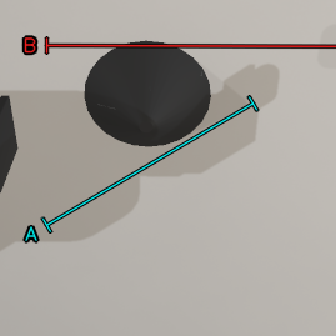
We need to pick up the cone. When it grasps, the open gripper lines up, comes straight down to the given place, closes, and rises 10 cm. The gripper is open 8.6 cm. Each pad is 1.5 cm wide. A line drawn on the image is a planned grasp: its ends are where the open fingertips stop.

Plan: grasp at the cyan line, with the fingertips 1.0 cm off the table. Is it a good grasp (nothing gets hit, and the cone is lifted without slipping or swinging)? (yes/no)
no
